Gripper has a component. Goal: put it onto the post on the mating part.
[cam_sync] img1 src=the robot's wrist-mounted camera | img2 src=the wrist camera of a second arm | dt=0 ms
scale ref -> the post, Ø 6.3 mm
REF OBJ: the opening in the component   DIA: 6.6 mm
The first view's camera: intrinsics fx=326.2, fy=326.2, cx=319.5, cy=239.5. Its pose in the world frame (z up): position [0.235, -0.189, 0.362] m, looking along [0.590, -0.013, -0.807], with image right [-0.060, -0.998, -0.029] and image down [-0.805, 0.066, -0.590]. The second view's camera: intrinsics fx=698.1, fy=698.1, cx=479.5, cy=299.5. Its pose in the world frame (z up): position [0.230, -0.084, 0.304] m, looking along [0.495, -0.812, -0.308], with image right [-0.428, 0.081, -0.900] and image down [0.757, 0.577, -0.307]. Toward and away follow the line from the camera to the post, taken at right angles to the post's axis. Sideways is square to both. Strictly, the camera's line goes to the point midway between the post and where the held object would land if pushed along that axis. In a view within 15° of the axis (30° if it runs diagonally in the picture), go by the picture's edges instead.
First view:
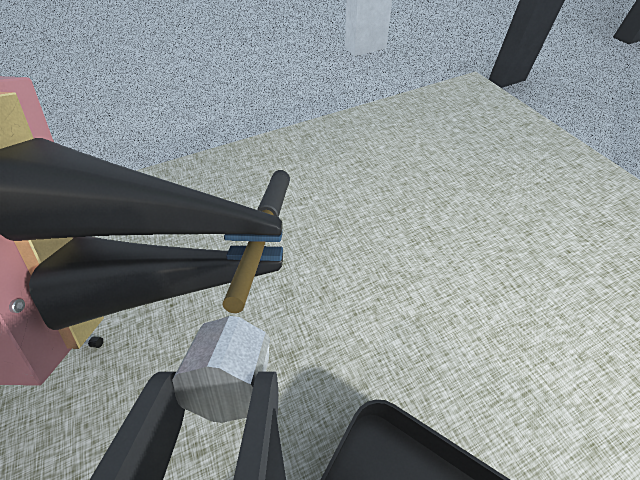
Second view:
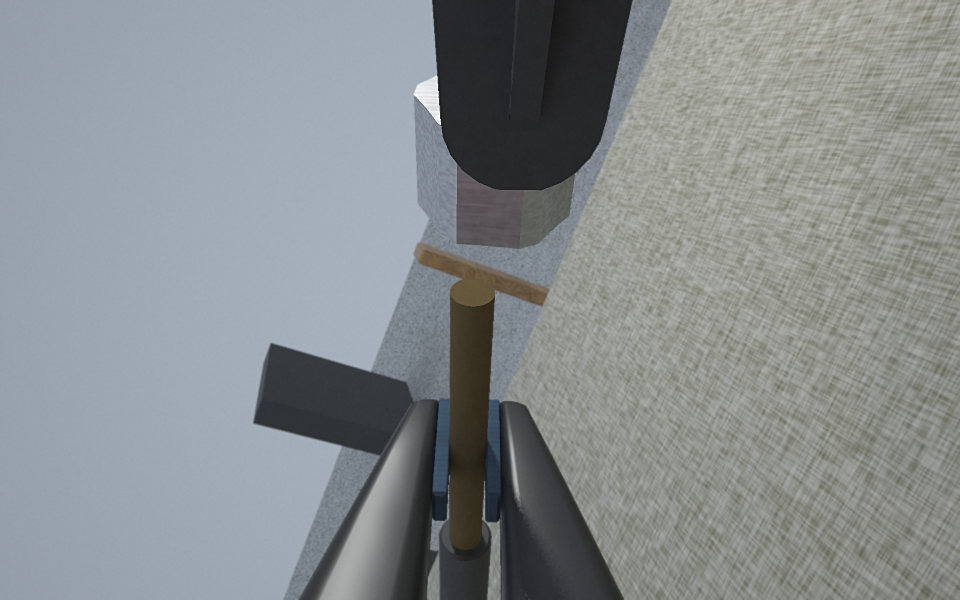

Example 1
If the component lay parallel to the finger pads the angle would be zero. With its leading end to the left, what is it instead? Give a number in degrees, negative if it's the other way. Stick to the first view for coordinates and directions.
-4
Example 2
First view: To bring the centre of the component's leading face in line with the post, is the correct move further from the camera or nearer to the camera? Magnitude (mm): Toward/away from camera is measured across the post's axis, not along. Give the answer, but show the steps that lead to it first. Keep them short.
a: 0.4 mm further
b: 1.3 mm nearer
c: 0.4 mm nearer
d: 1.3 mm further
The first view: leading end at [235, 343], post at [233, 305]
The second view: leading end at [493, 205], post at [472, 291]
Let g be the gap along the axis, d the offset away from the first view's camera, and s the offset to the right in the first view
s ≈ 3.9 mm
In the first view it looks 9.1 mm out along the axis: 0.69 g + 0.72 d - 0.02 s = 9.1
In the second view it looks 11.4 mm out along the axis: 0.78 g - 0.2 d + 0.59 s = 11.4
Solving: g = 12.0 mm, d = 1.3 mm
Answer: b
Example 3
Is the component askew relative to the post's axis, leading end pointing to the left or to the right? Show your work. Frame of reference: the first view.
Leading end at [235, 343]
10 mm back along its center line: [222, 375]
If it were straight, that would be at [224, 375]
The difference has a component of 1.8 px to the left
At about 4.26 px/mm, that's 1.8 / 4.26 = 0.4 mm
Its back end leans asin(0.4 / 10) = 2° that way, so its leading end points to the right
Answer: right
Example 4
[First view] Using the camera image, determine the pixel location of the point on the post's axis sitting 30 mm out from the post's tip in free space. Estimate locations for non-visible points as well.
[197, 400]
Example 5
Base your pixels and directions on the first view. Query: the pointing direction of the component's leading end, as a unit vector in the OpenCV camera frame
[0.07, -0.50, 0.87]
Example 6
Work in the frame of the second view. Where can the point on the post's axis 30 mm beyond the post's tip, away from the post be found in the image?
[478, 81]
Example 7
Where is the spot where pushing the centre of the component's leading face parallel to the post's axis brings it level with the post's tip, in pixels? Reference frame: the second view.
[490, 278]
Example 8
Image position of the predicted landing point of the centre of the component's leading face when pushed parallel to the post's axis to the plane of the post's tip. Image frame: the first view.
[245, 312]
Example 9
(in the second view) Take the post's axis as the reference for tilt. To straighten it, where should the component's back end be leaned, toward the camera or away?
It should be leaned away from the camera.
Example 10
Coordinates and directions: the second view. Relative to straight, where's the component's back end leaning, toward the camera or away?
It's leaning toward the camera.
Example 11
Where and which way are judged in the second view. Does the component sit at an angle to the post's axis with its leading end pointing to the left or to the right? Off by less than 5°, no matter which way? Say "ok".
ok
